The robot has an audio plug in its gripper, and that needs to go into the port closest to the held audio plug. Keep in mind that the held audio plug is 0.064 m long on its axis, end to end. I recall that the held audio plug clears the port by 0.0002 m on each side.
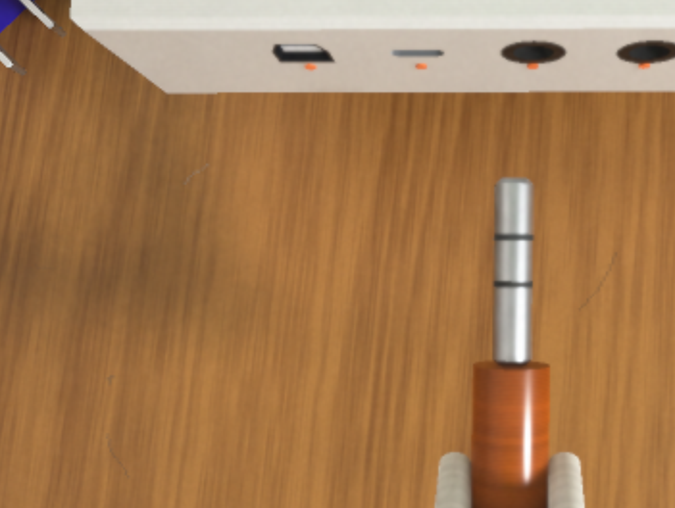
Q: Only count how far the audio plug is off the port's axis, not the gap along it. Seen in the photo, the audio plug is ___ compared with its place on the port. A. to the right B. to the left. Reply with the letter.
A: B
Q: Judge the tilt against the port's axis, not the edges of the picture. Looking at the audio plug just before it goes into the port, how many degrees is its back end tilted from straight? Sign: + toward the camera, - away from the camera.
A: -7°
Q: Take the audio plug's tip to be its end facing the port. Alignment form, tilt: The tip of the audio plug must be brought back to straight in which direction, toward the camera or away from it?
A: The tip must be brought back 7° away from the camera.
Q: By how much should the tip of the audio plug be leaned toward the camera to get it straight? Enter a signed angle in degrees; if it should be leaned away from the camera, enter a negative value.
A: -7°
